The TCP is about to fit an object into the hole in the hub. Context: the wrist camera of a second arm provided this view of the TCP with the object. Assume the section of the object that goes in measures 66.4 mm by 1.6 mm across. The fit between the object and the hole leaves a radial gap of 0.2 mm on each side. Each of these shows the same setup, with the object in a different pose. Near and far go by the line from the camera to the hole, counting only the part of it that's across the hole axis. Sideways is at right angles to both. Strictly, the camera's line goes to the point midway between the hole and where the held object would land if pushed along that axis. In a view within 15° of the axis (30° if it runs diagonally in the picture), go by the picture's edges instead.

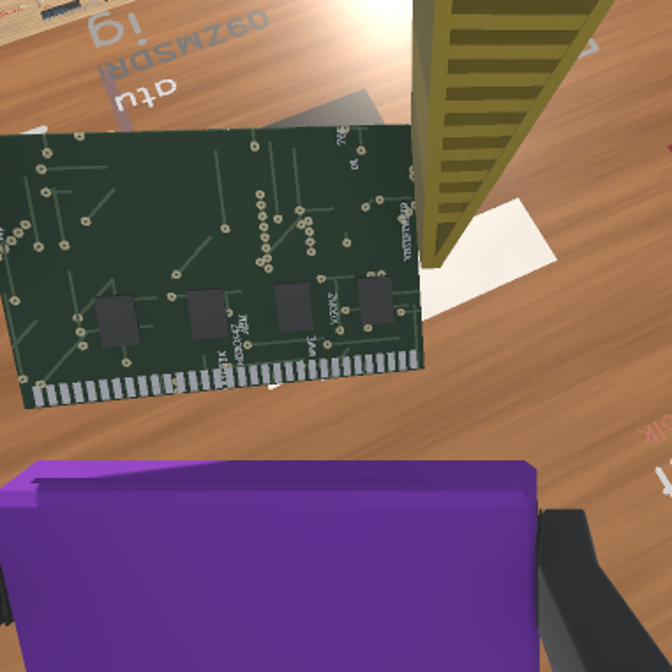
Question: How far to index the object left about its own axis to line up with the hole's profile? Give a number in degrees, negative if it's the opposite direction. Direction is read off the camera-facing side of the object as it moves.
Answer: 16.4
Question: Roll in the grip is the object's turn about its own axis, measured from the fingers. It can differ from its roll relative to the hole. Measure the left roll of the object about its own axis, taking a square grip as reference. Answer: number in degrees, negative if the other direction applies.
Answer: 0.0
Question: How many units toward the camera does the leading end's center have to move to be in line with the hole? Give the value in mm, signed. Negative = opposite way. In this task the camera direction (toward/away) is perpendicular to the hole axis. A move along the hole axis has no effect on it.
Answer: 12

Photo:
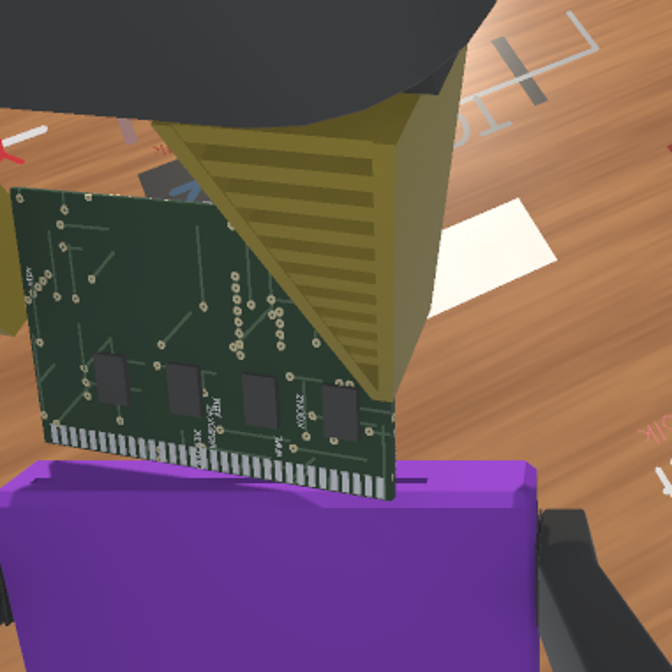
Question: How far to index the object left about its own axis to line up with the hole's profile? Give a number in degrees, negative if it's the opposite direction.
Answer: -14.2
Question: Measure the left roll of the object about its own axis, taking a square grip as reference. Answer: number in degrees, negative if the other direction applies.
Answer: -2.2

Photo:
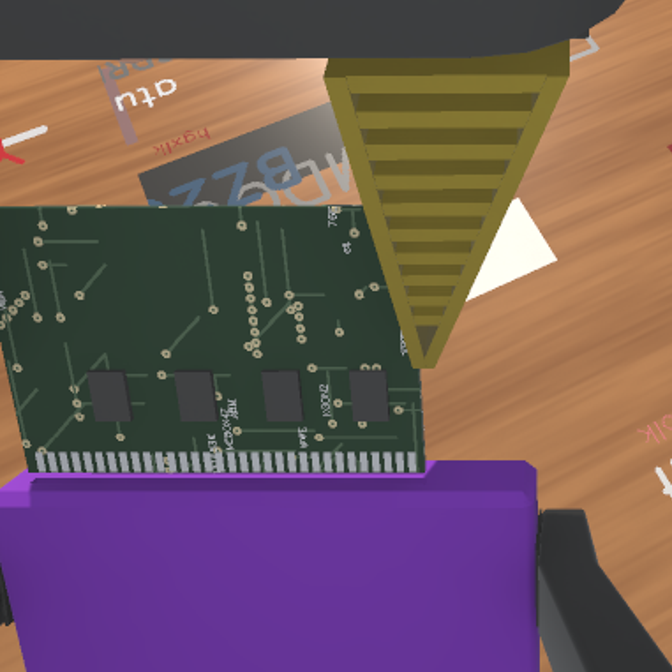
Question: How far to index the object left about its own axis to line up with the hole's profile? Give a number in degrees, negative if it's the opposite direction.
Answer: 0.0
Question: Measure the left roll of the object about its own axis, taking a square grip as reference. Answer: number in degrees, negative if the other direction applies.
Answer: 0.0
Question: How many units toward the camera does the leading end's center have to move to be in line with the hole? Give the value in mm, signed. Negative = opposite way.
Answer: 0

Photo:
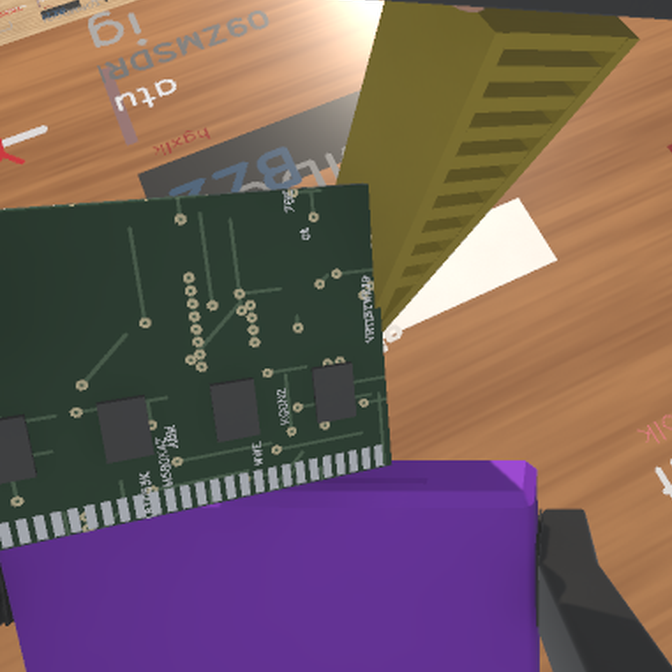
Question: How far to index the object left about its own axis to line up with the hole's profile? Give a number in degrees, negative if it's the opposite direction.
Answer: 27.5
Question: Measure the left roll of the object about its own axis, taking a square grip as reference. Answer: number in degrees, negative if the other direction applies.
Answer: 16.6
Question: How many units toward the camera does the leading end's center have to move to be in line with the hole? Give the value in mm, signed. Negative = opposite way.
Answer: -18

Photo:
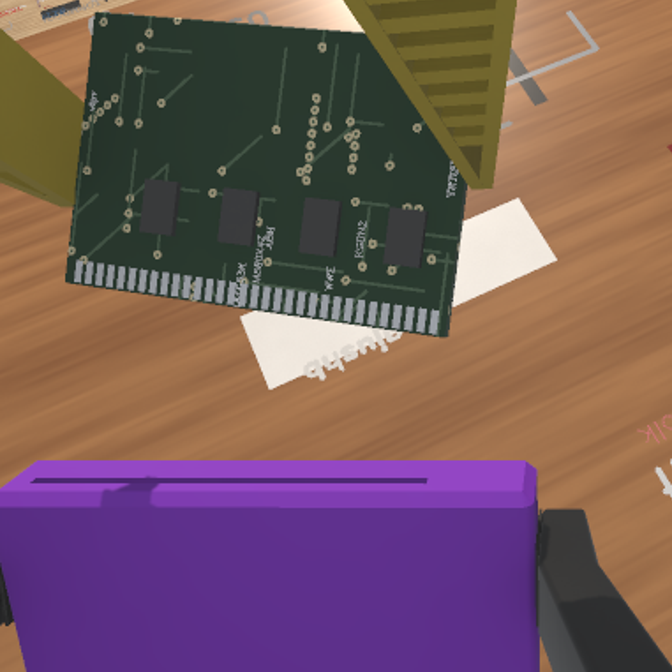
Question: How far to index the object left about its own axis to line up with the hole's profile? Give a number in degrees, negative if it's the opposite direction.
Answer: -11.3
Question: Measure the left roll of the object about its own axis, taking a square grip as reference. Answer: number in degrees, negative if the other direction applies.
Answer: -2.3
